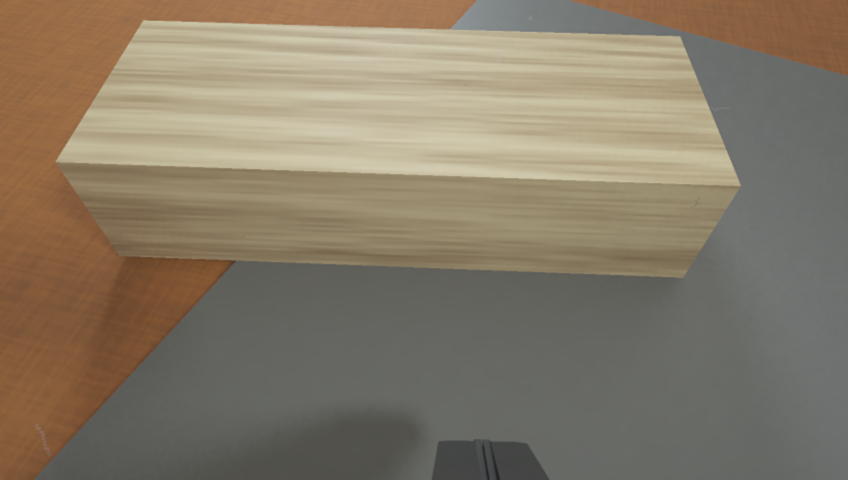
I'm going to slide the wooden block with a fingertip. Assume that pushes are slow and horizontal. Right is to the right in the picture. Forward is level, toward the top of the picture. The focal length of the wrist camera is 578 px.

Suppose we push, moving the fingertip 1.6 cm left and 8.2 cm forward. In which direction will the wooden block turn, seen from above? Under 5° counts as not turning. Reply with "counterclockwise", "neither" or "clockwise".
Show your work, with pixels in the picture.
The push goes from [481, 451] to [400, 133].
In the picture, it goes mostly up.
The center of mass is at [403, 144]. Projected to the push's height, it's at [403, 127].
The push's line passes through the center of mass.
Pushing up, through the center of mass, slides it with almost no turn.
Answer: neither

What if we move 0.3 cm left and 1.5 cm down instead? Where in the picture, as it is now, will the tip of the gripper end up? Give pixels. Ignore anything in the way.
[459, 476]

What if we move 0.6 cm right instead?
[515, 451]

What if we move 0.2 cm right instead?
[494, 451]
